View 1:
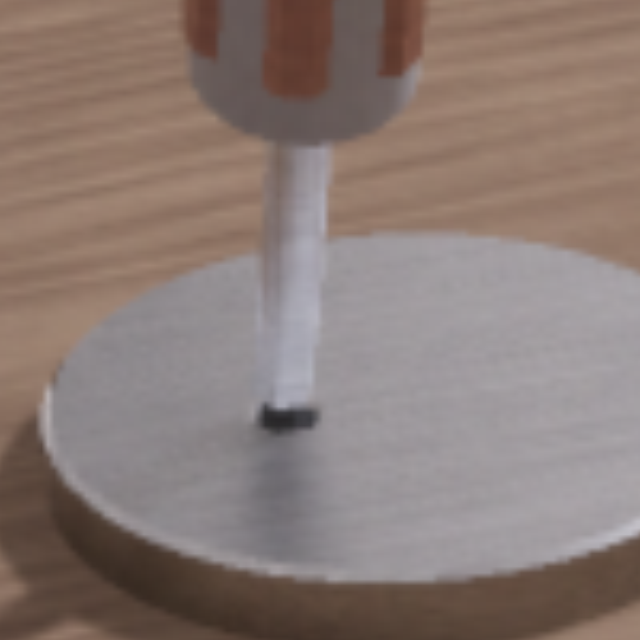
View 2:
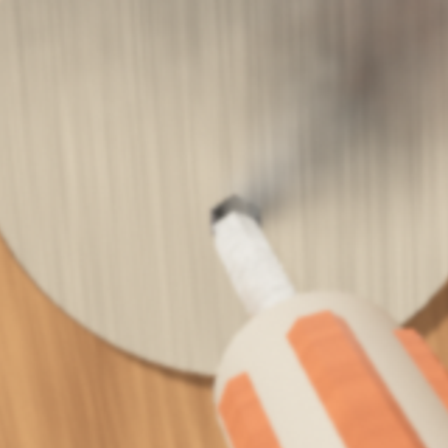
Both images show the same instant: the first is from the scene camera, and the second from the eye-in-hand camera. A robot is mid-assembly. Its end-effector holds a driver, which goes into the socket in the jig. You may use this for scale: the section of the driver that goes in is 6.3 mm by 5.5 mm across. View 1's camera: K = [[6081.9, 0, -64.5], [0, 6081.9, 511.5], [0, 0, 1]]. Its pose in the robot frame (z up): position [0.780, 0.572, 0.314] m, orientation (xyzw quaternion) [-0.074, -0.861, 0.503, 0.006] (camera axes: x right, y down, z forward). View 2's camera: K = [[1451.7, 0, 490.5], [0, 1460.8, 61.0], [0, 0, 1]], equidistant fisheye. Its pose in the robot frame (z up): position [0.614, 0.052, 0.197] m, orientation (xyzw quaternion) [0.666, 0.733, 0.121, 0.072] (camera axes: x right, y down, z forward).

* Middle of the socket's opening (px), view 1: [285, 415]
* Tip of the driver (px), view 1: [282, 391]
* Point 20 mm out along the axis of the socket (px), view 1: [278, 240]
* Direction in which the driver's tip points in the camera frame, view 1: [0.00, 0.69, 0.73]
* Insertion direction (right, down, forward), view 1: [0.06, 0.87, 0.49]
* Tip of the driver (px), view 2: [234, 232]
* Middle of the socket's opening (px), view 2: [235, 222]
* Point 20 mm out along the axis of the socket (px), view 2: [218, 283]
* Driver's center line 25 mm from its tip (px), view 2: [275, 310]
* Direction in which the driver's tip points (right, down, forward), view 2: [-0.35, -0.26, 0.90]
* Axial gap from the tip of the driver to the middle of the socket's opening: 2.9 mm
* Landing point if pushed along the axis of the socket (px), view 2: [237, 224]
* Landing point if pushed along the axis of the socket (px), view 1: [283, 416]

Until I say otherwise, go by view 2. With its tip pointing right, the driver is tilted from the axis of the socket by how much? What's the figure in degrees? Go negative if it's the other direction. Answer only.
-17

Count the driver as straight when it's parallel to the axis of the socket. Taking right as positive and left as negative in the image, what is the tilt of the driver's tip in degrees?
-17°
